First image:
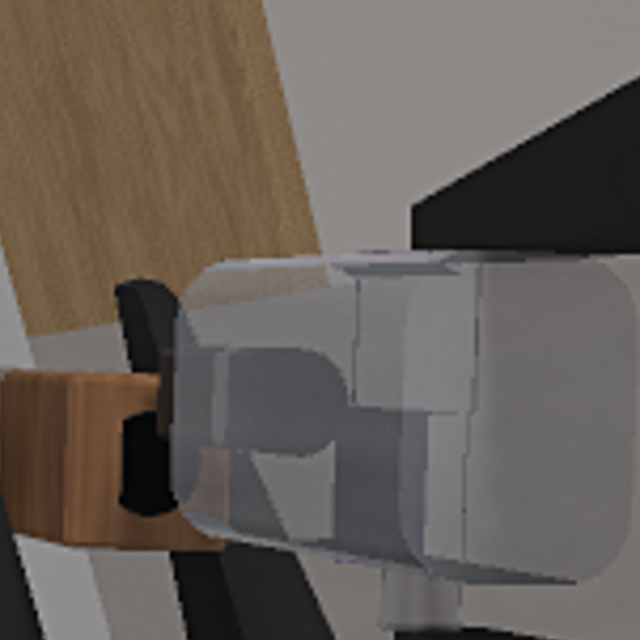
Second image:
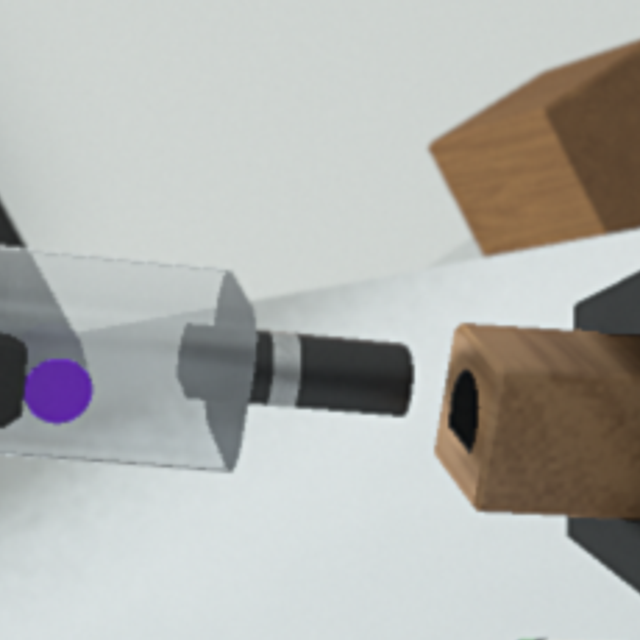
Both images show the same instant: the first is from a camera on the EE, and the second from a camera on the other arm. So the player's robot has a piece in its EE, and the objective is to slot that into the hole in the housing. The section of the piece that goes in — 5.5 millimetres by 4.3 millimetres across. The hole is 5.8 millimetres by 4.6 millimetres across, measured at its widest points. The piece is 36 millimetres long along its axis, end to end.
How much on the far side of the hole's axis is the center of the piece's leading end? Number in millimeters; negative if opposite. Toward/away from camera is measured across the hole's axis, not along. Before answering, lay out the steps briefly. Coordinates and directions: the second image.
The second image: tip at [401, 383], hole at [463, 414]
The first image: tip at [182, 394], hole at [151, 463]
Let g be the gap along the axis, d the offset away from the second image's camera, and s the offset downward in the second image
s ≈ -1.8 mm
In the second image it looks 4.2 mm out along the axis: 0.95 g + 0.32 d = 4.2
In the first image it looks -4.1 mm across the axis (down is positive): -0.9 d + 0.44 s = -4.1
Solving: g = 3.2 mm, d = 3.7 mm
Answer: 3.7
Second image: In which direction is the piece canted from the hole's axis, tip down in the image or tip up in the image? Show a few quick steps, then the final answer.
Tip at [401, 383]
20 mm back along its center line: [107, 357]
If it were straight, that would be at [106, 366]
The difference has a component of 8.5 px up in the image
At about 15.3 px/mm, that's 8.5 / 15.3 = 0.6 mm
Its back end leans asin(0.6 / 20) = 2° that way, so its tip points down in the image
Answer: down
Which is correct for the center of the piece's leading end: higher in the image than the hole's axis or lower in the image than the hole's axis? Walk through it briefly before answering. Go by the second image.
Tip at [401, 383], hole at [463, 414]
Gap along the axis ≈ 3.1 mm
Pushed straight in, it lands at [447, 386]
Its miss has a component of 27.3 px up in the image
Scale that way ≈ 15.1 px/mm
Offset = 27.3 / 15.1 = 1.8 mm
Answer: higher
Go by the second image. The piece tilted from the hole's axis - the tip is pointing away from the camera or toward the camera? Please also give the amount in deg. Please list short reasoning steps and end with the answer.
Tip at [401, 383]
20 mm back along its center line: [107, 357]
If it were straight, that would be at [106, 366]
The difference has a component of 0.2 px toward the camera
At about 2.02 px/mm, that's 0.2 / 2.02 = 0.1 mm
Its back end leans asin(0.1 / 20) = 0° that way
Answer: 0°
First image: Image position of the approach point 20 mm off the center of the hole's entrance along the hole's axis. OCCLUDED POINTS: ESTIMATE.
[296, 486]
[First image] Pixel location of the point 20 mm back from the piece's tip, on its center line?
[346, 405]
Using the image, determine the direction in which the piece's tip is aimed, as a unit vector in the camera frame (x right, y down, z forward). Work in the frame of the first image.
[-0.25, 0.00, 0.97]
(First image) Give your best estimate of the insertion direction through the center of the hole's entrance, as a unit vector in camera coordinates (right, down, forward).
[-0.22, 0.00, 0.98]
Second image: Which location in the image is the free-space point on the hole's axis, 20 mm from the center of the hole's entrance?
[161, 397]
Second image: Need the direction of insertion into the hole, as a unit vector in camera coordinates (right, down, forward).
[0.99, 0.06, 0.14]
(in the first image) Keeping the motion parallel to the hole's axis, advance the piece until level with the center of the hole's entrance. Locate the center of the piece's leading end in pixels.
[161, 392]
